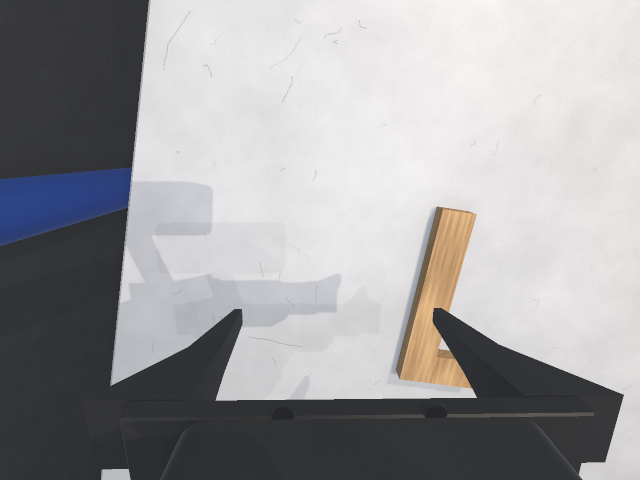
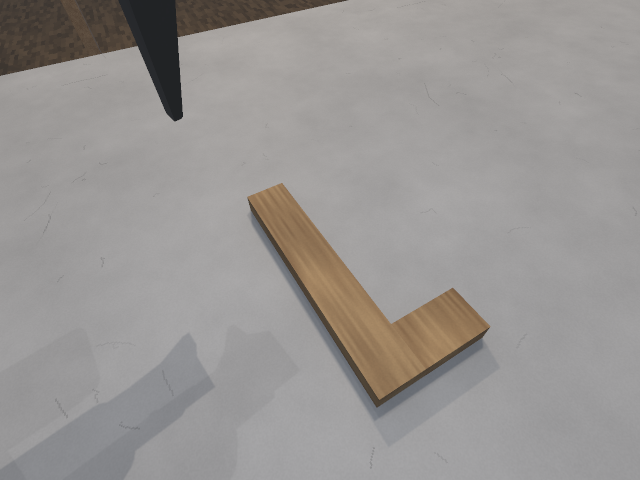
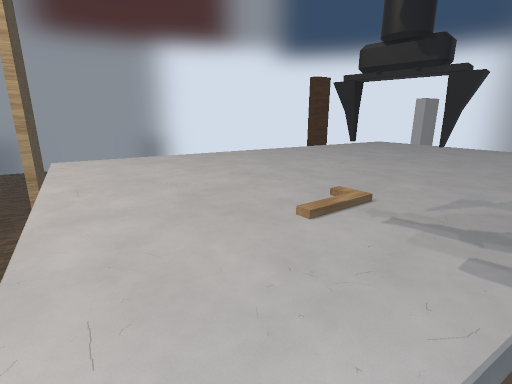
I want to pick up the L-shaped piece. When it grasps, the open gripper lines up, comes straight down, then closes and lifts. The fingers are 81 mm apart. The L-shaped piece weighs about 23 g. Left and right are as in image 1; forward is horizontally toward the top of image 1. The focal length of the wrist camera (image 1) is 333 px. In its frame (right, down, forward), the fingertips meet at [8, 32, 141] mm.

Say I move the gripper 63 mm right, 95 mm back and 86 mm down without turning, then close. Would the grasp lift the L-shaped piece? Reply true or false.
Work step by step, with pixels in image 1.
Open fingertips: [358, 375] and [465, 374]
Their height above the table: 3 mm
Way in: a finger hits the L-shaped piece at [471, 378].
Answer: false
